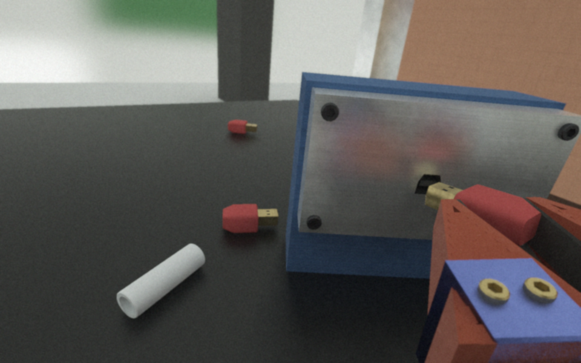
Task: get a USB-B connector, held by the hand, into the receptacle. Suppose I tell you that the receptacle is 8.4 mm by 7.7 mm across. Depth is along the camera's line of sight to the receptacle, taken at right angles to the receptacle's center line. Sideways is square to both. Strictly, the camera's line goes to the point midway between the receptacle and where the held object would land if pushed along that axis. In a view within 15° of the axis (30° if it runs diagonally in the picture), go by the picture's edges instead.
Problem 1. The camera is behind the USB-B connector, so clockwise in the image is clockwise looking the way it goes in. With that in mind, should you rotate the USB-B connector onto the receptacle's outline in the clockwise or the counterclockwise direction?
Rotate it in the clockwise direction.

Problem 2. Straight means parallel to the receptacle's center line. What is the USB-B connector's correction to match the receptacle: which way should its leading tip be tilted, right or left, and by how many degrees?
Right, 23.2 degrees

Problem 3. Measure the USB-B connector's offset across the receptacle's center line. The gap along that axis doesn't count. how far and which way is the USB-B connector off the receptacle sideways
1.2 mm left

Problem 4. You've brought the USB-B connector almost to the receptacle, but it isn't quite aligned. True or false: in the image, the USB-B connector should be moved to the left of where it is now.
False

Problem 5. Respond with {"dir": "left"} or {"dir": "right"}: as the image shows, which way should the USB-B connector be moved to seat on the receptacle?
{"dir": "right"}

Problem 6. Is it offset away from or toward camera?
Away

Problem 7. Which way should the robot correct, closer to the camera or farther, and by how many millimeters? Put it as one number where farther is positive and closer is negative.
-0.8 mm
